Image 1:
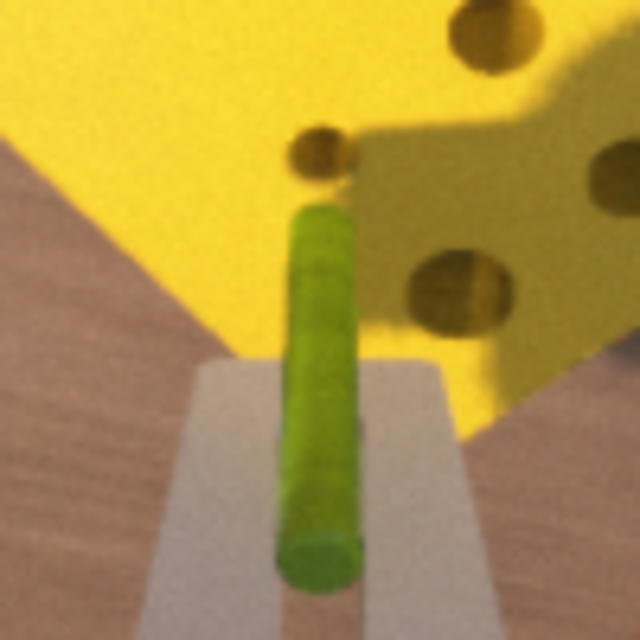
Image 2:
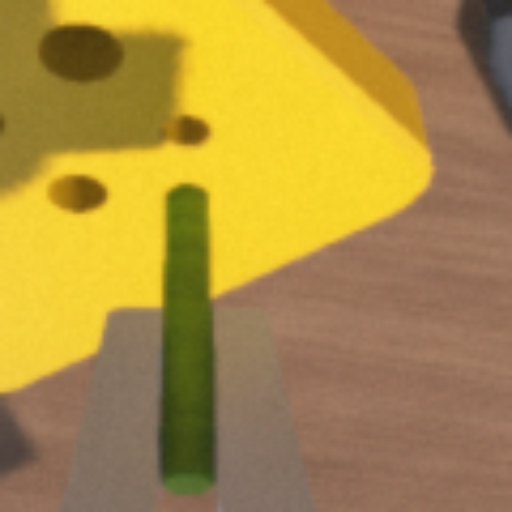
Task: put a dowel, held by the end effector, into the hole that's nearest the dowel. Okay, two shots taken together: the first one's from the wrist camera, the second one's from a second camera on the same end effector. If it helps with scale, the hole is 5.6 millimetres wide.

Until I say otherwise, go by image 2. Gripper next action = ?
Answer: It's lined up and straight, so slide it straight in.
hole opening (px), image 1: (322, 158)
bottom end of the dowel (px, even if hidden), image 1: (321, 225)
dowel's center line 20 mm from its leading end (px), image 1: (320, 426)
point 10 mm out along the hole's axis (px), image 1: (322, 237)
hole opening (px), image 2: (186, 133)
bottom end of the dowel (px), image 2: (186, 195)
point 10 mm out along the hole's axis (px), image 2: (185, 205)
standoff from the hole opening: 9 mm
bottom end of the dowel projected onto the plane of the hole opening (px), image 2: (186, 133)
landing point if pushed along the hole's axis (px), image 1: (321, 157)
